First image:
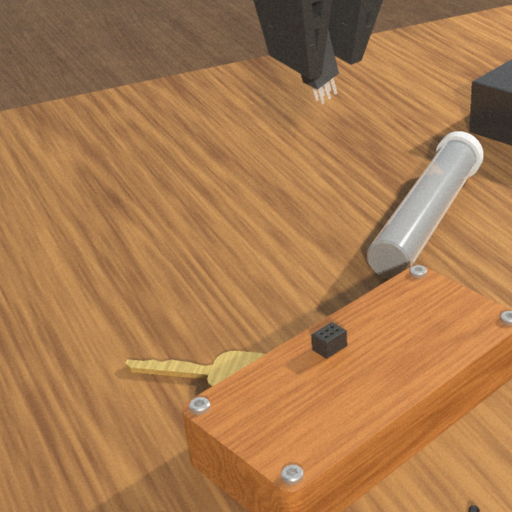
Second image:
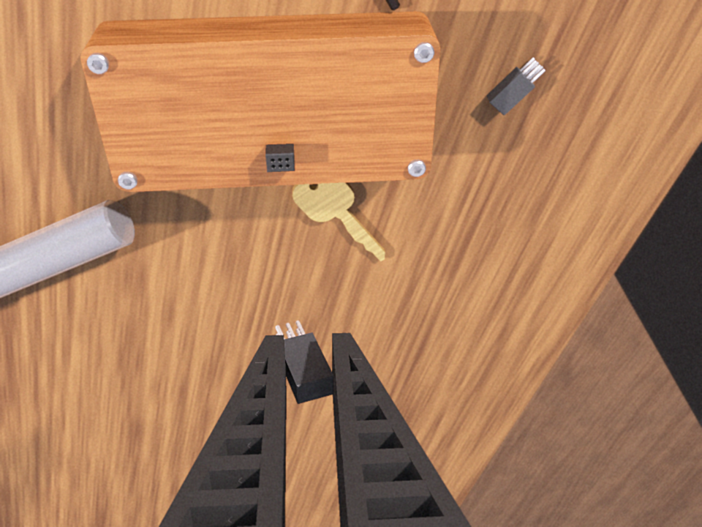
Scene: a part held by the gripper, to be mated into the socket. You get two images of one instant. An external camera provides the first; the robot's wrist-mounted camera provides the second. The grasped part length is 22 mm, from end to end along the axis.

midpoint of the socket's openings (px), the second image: (280,163)
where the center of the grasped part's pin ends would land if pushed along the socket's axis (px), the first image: (336,344)
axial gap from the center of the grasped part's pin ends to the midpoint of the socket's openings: 90 mm
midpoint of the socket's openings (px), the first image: (329,331)
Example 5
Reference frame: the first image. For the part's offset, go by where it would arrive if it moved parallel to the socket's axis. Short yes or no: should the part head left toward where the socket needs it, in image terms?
Yes
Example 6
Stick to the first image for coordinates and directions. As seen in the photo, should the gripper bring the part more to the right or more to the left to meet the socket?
It should bring it more to the left.
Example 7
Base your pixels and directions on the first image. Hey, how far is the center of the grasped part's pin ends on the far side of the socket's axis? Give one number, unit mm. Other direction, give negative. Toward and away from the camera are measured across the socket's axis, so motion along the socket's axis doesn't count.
-7
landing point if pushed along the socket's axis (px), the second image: (288,145)
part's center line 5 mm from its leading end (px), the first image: (322,82)
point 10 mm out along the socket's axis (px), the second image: (280,178)
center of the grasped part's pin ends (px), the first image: (326,96)
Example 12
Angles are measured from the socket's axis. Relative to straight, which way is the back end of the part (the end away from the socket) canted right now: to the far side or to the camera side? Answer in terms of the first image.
Camera side
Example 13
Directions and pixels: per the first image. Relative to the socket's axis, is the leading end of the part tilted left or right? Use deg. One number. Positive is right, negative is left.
11
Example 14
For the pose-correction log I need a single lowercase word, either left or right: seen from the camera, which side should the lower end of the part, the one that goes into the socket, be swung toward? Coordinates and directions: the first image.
left
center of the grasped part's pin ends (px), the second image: (287,328)
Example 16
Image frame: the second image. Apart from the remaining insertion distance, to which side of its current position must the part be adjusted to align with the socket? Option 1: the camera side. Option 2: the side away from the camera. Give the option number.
2
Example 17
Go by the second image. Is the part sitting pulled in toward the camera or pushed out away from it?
Pulled in toward the camera, 7 mm.
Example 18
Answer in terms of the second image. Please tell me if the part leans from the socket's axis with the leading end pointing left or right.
left
